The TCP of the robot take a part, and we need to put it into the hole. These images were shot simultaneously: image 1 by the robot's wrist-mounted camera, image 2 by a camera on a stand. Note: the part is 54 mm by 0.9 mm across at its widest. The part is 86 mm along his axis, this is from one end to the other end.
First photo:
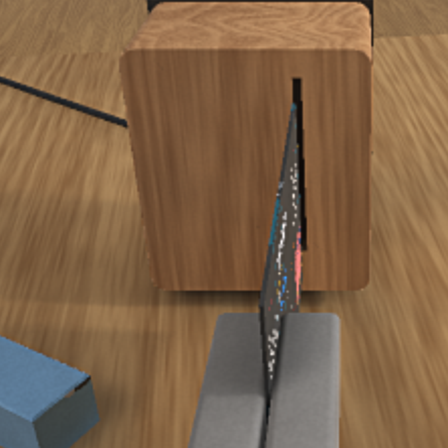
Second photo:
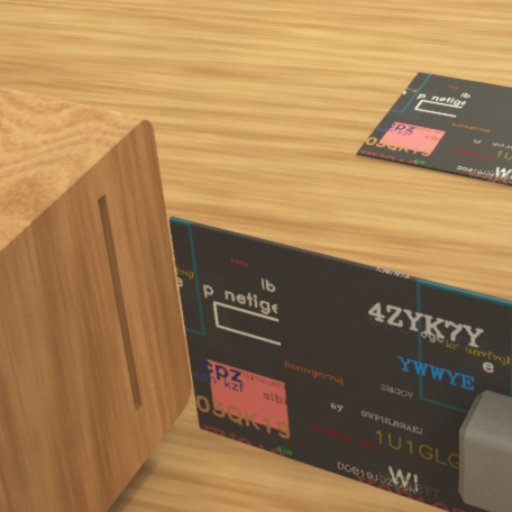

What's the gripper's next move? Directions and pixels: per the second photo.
It's lined up and straight, so guide it straight in.
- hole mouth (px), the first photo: (300, 169)
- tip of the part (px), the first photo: (297, 196)
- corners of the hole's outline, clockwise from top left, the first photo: (292, 77), (301, 77), (307, 251), (299, 251)
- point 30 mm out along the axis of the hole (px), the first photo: (293, 223)
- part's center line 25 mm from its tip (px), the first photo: (291, 245)
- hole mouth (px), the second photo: (121, 308)
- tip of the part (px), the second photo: (185, 327)
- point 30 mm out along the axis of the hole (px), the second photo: (250, 346)
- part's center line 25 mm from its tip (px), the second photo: (298, 360)
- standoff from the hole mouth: 15.2 mm
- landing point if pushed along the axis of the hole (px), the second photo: (121, 308)
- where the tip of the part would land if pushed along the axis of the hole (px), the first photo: (300, 170)

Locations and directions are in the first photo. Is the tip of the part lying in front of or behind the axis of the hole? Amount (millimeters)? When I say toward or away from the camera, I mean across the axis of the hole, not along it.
behind, 0.1 mm
